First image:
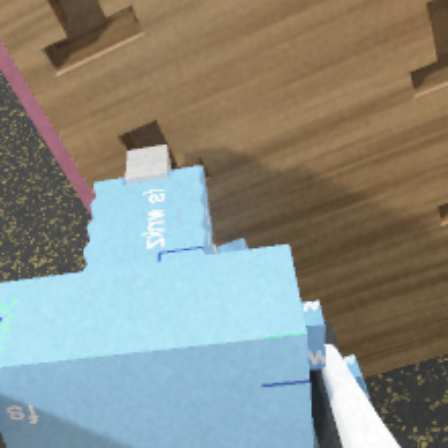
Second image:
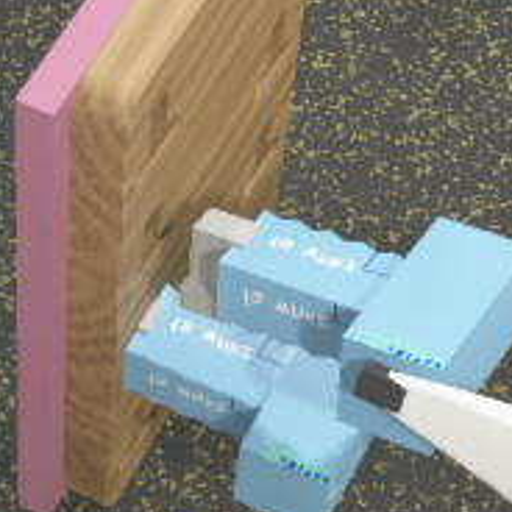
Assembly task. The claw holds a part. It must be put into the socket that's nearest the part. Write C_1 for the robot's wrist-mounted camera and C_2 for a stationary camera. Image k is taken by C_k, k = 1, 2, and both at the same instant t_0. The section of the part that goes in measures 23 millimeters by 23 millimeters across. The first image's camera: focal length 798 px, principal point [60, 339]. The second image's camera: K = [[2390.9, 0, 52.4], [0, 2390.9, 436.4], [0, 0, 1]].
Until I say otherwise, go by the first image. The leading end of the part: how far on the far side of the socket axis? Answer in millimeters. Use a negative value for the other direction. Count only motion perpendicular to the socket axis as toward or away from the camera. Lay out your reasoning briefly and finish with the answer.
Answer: The first image: tip at [154, 185], socket at [154, 162]
The second image: tip at [199, 250], socket at [152, 238]
Let g be the gap along the axis, d the offset away from the first image's camera, and s the offset to the right in the first image
s ≈ -0.8 mm
In the first image it looks 5.8 mm out along the axis: 0.59 g + 0.81 d = 5.8
In the second image it looks 13.1 mm out along the axis: 0.97 g + 0.15 d + 0.19 s = 13.1
Solving: g = 14.1 mm, d = -3.1 mm
=> -3.1
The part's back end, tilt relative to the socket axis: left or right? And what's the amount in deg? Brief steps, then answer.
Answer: Tip at [154, 185]
50 mm back along its center line: [150, 301]
If it were straight, that would be at [172, 324]
The difference has a component of 18.5 px left
At about 4.65 px/mm, that's 18.5 / 4.65 = 4.0 mm
Its back end leans asin(4.0 / 50) = 5° that way, so its tip points right
=> Left, 5°
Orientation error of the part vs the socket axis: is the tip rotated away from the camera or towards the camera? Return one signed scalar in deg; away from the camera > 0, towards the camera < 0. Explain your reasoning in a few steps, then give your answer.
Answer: If it were straight, the part would be seen about 37° from end-on
It's seen about 29° from end-on
Its back end leans 37 - 29 = 8° towards the camera, so its tip points away from the camera
=> 8
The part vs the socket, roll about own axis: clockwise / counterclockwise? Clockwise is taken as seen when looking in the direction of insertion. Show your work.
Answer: Across its tip, its midline runs from [113, 191] to [196, 178]
Matched to the socket, that would run from [116, 199] to [194, 170]
So it's rolled about 13° clockwise
=> Clockwise
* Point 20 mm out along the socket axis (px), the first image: [160, 207]
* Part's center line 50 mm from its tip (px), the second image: [366, 309]
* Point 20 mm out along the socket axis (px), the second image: [217, 266]
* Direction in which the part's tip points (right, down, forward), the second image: [-0.85, -0.34, 0.40]
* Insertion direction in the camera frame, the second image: [-0.88, -0.41, 0.25]
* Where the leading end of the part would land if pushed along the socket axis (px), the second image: [152, 230]
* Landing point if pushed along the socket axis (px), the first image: [150, 153]
